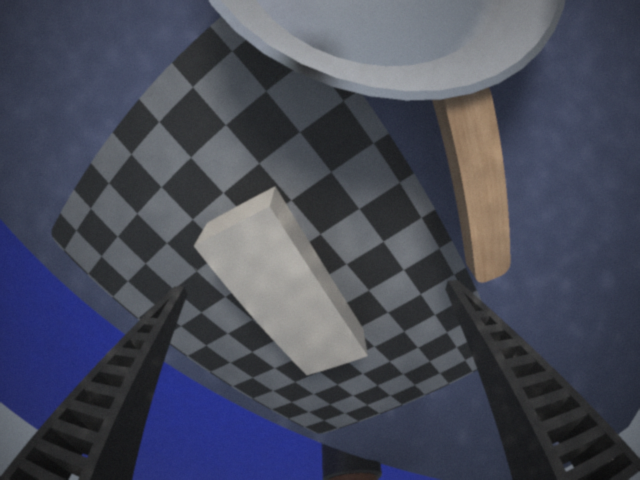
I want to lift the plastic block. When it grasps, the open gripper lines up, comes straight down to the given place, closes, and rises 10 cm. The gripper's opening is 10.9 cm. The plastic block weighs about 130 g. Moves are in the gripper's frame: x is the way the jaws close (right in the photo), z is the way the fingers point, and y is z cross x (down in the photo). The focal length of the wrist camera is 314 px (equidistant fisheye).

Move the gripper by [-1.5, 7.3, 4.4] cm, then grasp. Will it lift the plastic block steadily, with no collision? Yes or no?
Yes

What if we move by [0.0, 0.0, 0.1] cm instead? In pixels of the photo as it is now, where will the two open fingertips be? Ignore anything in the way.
[186, 288] and [445, 283]
